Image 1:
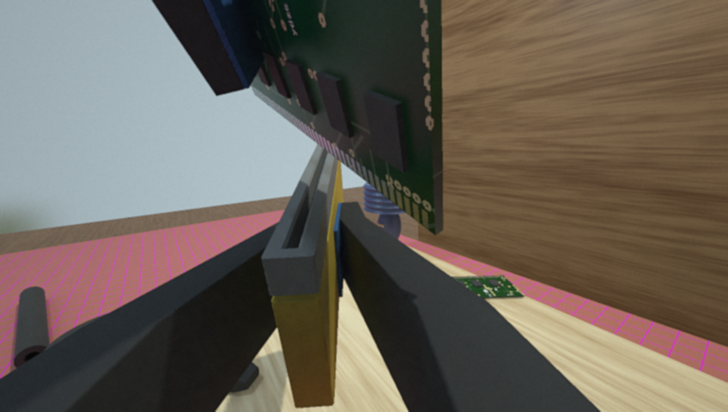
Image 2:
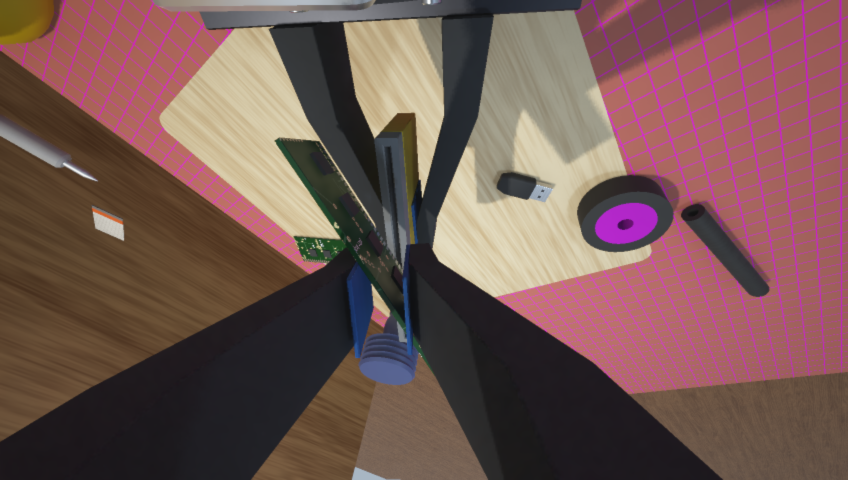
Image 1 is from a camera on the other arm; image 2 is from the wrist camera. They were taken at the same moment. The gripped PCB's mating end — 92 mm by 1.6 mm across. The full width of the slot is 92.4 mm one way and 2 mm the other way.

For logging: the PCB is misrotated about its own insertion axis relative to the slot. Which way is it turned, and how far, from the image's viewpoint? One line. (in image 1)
counterclockwise 29 degrees

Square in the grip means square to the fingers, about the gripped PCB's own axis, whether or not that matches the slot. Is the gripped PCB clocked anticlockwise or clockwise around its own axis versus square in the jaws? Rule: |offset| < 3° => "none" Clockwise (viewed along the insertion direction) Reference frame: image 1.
Anticlockwise

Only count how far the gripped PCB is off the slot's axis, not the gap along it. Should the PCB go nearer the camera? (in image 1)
No

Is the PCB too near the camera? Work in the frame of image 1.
Yes

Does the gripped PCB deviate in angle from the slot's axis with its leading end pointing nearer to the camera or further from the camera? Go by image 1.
Further

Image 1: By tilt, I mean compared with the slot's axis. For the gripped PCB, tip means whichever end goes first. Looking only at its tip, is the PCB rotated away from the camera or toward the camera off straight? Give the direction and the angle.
Away from the camera, 17°

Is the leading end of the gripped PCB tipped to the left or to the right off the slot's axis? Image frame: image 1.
Right

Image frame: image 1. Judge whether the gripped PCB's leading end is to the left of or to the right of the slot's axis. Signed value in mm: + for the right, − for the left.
-1.9

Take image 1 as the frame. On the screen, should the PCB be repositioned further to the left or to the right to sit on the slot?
It should be repositioned further to the right.
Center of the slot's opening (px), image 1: x=319, y=164
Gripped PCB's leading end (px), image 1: x=309, y=134
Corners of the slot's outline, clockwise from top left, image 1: x=327, y=136, x=331, y=136, x=299, y=240, x=287, y=240
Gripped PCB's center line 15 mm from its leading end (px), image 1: x=288, y=74
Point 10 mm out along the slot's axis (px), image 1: x=316, y=131
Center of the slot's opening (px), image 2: x=398, y=260
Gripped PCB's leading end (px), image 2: x=392, y=256
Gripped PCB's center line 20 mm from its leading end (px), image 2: x=387, y=277
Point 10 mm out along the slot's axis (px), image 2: x=393, y=276
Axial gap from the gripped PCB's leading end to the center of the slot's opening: 10.7 mm
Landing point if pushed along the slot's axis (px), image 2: x=398, y=240
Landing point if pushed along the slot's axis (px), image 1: x=314, y=174

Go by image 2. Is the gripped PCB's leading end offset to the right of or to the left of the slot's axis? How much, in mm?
2.8 mm left
